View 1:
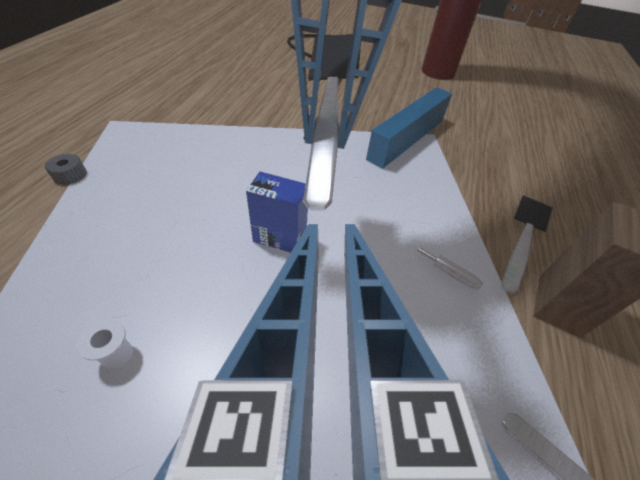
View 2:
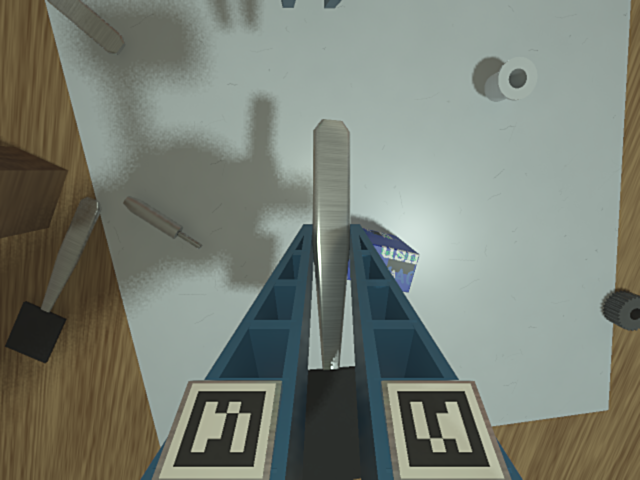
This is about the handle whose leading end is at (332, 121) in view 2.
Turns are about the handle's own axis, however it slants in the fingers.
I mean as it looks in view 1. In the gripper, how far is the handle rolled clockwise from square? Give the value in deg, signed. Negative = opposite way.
-14

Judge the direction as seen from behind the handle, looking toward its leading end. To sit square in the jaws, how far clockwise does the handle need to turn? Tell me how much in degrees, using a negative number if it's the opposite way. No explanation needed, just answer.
-14

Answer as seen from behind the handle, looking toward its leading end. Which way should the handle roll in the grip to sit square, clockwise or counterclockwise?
Counterclockwise

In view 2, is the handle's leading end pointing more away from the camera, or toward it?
Away

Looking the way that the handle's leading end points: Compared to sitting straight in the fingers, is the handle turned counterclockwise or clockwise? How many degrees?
Clockwise, 14°
